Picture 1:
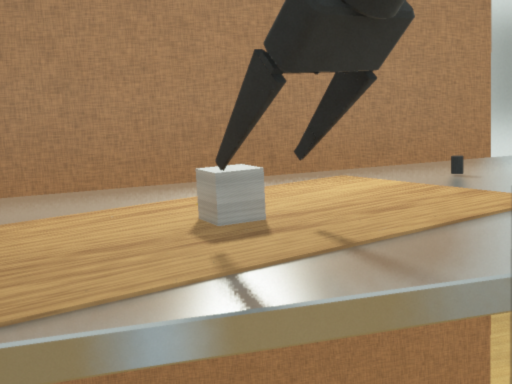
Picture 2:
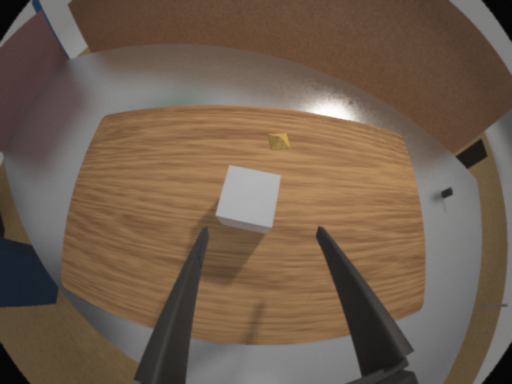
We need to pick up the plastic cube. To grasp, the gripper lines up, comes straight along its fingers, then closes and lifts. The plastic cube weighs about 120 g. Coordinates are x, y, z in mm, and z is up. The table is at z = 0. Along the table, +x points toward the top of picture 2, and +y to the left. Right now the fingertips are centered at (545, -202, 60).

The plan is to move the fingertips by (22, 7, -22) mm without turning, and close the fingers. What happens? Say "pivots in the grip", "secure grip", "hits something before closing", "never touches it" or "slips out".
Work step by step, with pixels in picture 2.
Open fingertips: (207, 212) and (301, 212)
Their height above the table: 38 mm
Way in: clear.
The fingers overlap it by 21 mm from their tips.
Width at the pads: 52 mm
Once gripped, the pads press on it head-on.
Weight: about 120 g
Center of mass: (249, 202)
The pads can hold that.
Answer: secure grip

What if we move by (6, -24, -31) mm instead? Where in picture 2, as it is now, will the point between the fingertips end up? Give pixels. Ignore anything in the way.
(284, 230)

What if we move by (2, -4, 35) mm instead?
(274, 224)
